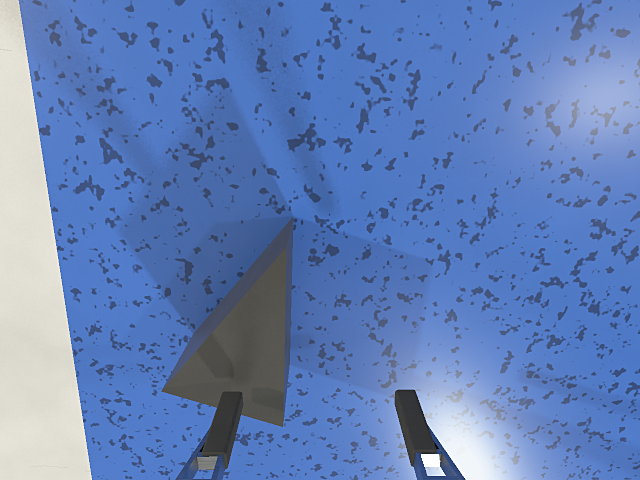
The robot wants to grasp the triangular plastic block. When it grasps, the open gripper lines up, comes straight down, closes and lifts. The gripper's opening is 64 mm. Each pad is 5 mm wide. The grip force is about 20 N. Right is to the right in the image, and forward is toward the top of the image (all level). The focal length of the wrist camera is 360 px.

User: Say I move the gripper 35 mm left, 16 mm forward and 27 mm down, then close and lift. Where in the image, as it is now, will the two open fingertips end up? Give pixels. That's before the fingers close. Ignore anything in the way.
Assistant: (178, 329) and (311, 328)

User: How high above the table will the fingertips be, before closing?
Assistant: 23 mm

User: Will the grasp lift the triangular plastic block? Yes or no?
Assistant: Yes
